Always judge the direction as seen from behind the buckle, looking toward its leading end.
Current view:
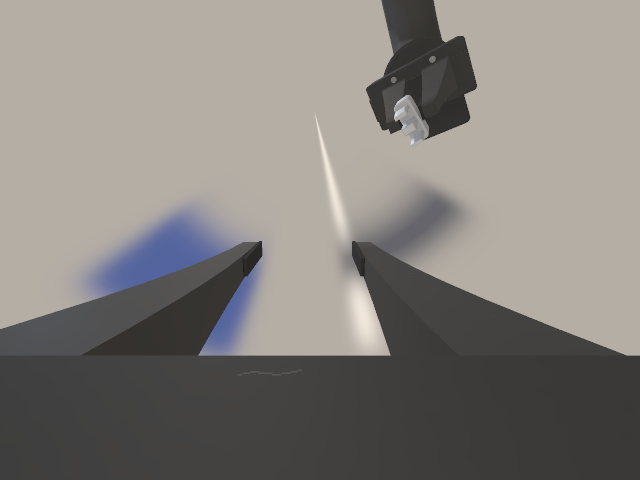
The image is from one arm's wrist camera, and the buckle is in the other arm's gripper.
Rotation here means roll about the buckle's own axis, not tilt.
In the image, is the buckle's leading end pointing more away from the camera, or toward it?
toward
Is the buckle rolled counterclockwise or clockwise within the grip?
clockwise
